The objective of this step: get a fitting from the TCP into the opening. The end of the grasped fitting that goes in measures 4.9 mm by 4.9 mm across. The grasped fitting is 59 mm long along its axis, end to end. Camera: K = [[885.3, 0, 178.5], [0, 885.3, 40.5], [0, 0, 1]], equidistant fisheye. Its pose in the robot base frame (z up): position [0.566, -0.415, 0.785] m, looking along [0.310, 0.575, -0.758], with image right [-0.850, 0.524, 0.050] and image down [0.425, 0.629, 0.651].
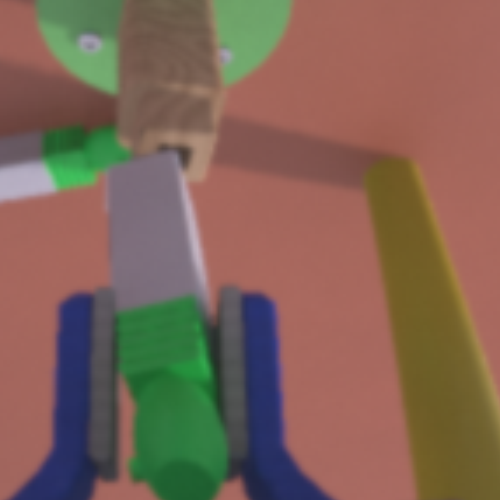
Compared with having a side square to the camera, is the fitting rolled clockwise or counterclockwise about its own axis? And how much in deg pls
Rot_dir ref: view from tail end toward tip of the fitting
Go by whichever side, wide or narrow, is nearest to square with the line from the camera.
Hard to tell from this view: somewhere between 23.0 degrees clockwise and 15.0 degrees counterclockwise. I'd look again from closer, or from another side.

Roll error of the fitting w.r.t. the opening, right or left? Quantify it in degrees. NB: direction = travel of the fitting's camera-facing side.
Unclear from this view: probably between 32.0 degrees left and 5.0 degrees right. A closer look or another angle would help.

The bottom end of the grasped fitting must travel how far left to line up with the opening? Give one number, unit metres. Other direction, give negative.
-0.0037

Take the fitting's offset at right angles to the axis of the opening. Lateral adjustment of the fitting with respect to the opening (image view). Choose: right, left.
Right

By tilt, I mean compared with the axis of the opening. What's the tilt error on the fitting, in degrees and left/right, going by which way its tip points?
2.6° left

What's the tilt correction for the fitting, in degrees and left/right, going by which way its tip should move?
2.6° right

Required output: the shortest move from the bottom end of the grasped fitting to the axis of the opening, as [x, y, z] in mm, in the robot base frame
[-2.9, 2.4, 0.0]

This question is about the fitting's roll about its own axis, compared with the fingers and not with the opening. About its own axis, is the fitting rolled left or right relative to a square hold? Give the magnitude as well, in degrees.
Hard to tell from this view: probably between 34.0 degrees left and 3.0 degrees right. A closer look or another angle would help.

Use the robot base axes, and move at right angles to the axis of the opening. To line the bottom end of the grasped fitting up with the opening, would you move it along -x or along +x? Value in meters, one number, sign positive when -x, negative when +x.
0.0029

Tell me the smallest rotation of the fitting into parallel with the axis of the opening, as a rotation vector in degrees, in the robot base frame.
[-14, 11, 0]

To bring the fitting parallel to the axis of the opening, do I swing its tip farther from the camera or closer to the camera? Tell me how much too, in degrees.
17.7 degrees closer

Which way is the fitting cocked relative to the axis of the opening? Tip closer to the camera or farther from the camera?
Farther

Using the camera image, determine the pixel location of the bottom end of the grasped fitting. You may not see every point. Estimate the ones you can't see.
(147, 167)

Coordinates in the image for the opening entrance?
(172, 157)

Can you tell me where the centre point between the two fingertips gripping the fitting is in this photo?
(167, 309)

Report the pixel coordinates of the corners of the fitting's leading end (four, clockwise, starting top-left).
(127, 157), (160, 149), (168, 176), (136, 184)

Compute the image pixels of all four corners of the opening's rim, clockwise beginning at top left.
(157, 143), (195, 146), (187, 171), (151, 168)

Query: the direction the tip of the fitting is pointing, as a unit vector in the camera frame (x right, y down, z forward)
[-0.09, -0.39, 0.92]

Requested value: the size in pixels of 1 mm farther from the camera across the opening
4.5

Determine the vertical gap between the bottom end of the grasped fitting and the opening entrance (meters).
0.0022

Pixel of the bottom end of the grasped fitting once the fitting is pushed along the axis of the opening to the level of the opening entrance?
(147, 156)

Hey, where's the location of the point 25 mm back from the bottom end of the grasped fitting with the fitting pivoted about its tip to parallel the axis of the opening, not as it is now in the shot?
(153, 312)
